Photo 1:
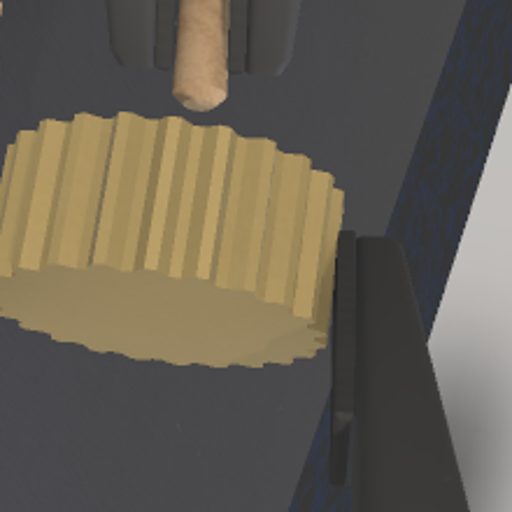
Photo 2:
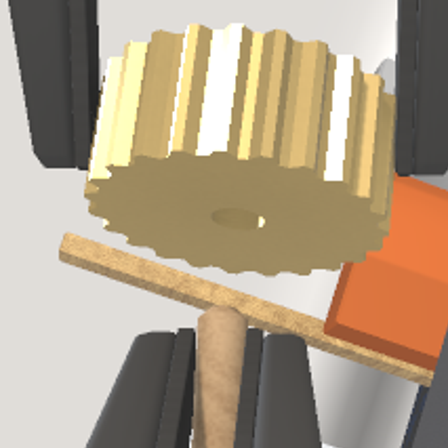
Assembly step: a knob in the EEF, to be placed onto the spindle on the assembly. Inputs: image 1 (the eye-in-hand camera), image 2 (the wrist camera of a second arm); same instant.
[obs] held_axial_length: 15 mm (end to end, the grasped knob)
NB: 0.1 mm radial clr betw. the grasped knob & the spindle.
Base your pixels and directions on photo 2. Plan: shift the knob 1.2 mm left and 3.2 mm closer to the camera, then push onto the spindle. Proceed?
Not yet. That move goes the wrong way. Tilt the knob's back end 4.5° left, pivoting on its leading end. Move the knob 1.2 mm left and 3.2 mm farther from the camera. Then guide it straight on.
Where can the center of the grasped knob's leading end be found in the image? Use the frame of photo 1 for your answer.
[177, 181]
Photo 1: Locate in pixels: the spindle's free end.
[198, 105]
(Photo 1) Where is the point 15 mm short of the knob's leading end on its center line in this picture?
[155, 317]
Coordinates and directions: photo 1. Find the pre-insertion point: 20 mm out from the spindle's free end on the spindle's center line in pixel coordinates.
[186, 278]
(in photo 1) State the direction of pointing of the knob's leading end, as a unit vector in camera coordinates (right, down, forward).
[0.11, -0.93, 0.34]
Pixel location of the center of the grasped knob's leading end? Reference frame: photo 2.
[237, 219]
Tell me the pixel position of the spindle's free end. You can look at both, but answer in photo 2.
[223, 310]
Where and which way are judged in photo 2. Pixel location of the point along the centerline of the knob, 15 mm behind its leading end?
[251, 105]
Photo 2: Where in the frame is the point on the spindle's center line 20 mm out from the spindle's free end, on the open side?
[229, 155]
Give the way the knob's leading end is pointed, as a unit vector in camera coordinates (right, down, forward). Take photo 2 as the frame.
[-0.08, 0.94, -0.32]
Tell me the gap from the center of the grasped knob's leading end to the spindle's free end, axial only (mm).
10.3 mm
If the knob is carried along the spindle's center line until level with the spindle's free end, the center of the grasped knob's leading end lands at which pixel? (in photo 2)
[234, 301]
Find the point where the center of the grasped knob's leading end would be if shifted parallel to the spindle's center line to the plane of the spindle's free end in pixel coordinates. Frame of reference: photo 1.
[183, 92]
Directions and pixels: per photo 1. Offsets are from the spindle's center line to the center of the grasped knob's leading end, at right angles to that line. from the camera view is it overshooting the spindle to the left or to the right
to the left
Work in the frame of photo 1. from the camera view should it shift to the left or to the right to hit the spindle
to the right
